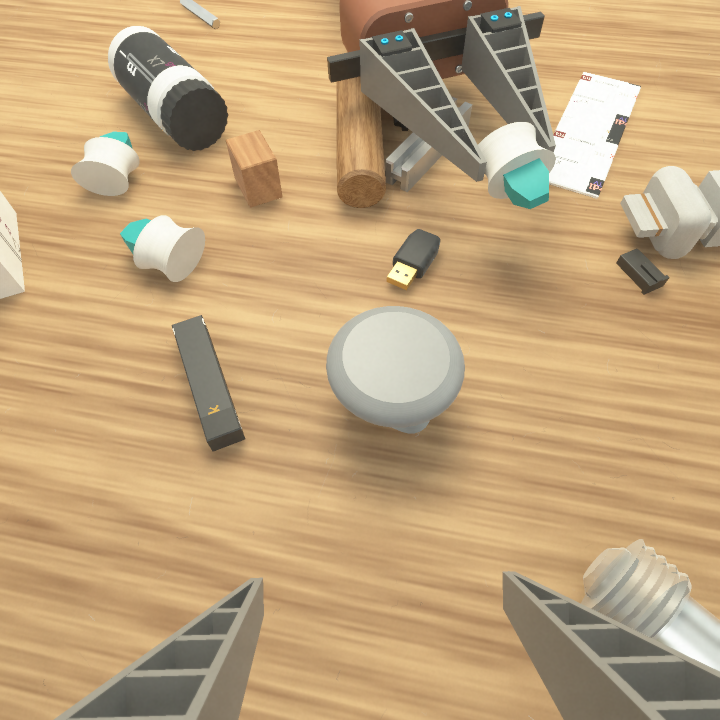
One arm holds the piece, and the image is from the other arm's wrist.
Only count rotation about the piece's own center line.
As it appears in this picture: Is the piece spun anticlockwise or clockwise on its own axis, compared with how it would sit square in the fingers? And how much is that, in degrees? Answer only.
Anticlockwise, 16°
